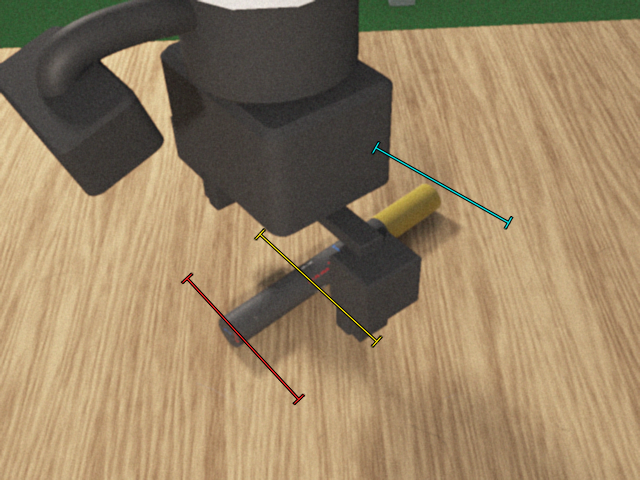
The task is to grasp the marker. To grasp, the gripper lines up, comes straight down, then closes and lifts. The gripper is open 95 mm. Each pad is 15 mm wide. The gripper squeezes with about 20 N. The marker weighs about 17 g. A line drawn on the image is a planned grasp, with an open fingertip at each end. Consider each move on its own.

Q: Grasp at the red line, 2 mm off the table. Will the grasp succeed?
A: Yes

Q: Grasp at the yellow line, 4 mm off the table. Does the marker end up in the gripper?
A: Yes.
